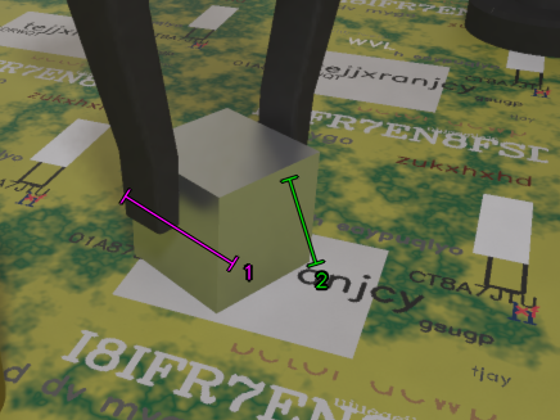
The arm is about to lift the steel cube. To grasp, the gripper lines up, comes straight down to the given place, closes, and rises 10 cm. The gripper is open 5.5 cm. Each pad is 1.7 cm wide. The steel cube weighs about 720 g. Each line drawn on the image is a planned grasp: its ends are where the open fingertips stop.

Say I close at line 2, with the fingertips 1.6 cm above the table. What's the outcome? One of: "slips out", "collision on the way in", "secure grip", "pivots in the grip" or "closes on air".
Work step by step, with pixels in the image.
Open fingertips: [289, 179] and [315, 263]
Way in: clear.
The fingers overlap it by 2.9 cm from their tips.
They meet a corner or a slope.
That's too steep for friction to hold.
Answer: slips out
